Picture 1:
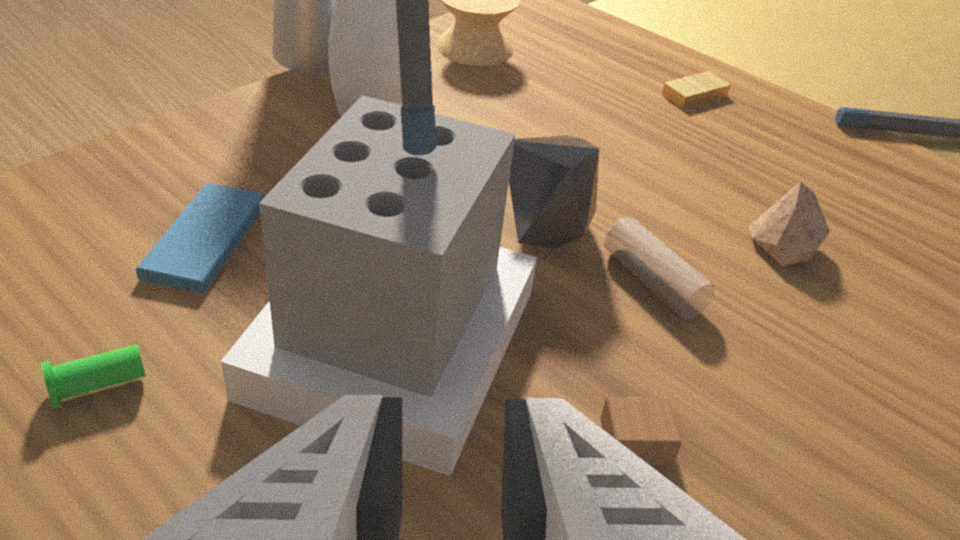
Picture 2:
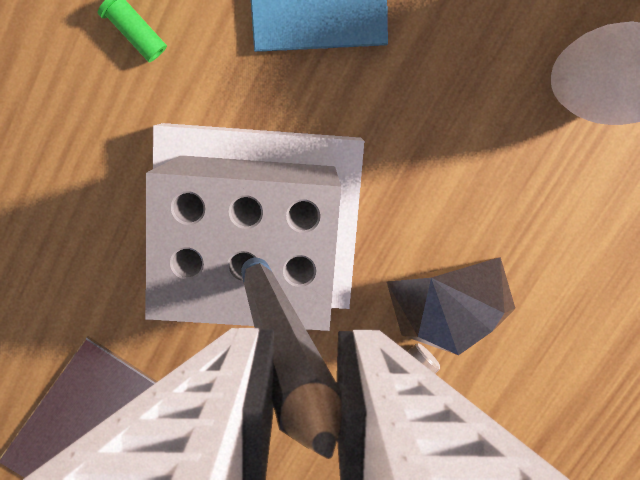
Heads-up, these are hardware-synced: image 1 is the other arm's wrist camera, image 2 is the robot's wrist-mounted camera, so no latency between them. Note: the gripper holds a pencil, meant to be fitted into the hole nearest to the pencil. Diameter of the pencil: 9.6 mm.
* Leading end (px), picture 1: x=419, y=150
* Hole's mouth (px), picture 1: x=413, y=167
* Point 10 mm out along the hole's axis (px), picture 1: x=414, y=137
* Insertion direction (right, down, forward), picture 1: [-0.08, 0.75, 0.65]
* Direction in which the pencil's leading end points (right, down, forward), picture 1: [0.02, 0.86, 0.51]
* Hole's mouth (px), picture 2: x=243, y=267
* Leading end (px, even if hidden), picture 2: x=255, y=271
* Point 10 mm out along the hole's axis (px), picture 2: x=240, y=276
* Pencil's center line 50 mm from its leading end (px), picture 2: x=267, y=300
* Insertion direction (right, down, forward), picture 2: [-0.01, -0.24, 0.97]
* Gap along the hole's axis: 3.3 mm
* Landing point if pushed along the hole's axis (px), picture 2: x=256, y=268
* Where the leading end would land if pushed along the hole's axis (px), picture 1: x=419, y=160
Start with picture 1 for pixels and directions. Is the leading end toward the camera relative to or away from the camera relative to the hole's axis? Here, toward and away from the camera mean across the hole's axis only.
Away
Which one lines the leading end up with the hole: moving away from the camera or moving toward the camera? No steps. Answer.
Toward
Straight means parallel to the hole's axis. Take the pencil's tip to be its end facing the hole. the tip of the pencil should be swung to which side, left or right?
left
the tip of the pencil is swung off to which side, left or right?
right
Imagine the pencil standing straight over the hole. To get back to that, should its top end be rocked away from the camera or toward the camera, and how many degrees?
Toward the camera, 10.6 degrees.
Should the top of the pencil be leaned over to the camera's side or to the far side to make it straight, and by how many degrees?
To the camera's side, 10.6 degrees.
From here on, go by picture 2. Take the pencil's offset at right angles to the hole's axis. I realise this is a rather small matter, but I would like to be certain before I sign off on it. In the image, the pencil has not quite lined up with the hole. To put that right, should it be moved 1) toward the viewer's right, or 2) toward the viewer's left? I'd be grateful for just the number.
2
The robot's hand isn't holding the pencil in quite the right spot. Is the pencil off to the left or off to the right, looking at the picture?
It's off to the right.
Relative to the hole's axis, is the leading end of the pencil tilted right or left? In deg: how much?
Left, 5.4 degrees
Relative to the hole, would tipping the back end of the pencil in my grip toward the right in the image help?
No
